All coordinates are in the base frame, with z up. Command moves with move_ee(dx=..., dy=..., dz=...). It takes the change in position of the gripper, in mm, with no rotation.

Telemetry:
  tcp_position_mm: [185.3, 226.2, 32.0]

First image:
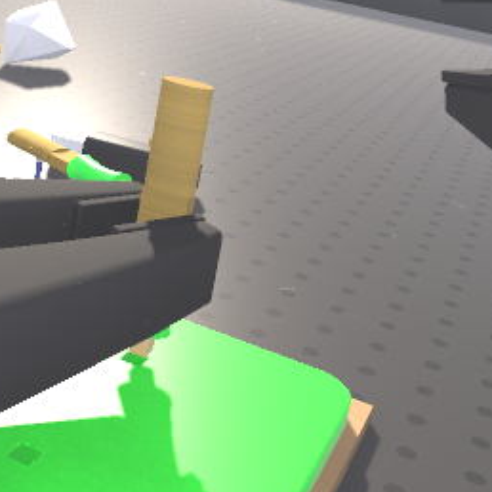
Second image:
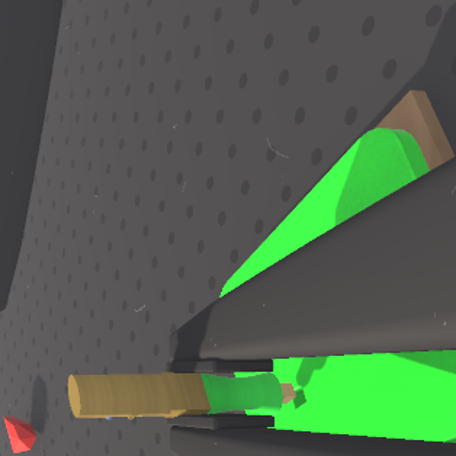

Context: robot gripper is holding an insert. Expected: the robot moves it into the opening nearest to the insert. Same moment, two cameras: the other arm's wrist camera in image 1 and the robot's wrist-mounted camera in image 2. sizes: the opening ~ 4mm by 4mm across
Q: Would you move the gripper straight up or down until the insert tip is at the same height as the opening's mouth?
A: move_ee(dx=0.0, dy=0.0, dz=-1.8)
